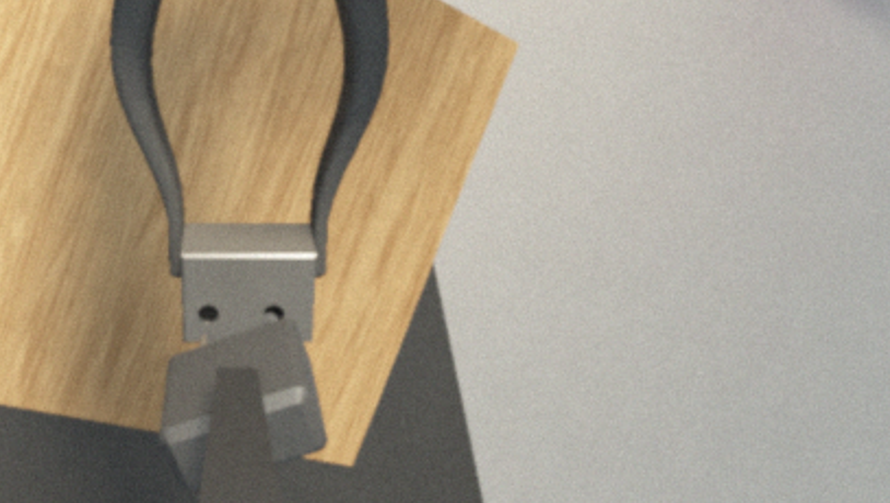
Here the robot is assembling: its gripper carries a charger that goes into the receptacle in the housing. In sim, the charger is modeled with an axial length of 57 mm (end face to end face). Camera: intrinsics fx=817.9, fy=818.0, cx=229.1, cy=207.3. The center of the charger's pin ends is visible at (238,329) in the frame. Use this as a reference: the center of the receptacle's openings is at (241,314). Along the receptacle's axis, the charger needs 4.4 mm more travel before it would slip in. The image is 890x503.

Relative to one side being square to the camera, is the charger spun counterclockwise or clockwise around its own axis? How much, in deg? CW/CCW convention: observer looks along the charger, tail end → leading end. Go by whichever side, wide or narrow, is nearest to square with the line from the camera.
17° counterclockwise
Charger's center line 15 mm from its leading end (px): (239,354)
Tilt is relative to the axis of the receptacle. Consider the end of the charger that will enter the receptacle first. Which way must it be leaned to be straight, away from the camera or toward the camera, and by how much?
Toward the camera, 4°
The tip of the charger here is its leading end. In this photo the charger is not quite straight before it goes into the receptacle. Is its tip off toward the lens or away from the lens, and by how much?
Away from the lens, 4°
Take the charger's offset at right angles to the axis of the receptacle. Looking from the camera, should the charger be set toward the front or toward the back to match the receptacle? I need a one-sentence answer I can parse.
It should be set toward the front.
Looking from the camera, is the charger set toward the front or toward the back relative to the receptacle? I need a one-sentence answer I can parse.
It is set toward the back.
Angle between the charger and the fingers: 4°
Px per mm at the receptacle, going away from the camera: 3.0
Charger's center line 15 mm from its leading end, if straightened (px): (238,358)
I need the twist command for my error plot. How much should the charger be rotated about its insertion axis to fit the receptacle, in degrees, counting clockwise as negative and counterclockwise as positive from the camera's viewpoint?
-20°
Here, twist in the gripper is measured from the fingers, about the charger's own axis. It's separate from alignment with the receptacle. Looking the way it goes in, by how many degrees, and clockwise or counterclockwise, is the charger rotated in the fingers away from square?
It's rotated 20° counterclockwise away from square.
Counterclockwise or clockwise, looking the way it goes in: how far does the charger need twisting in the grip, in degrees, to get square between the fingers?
clockwise, 20 degrees
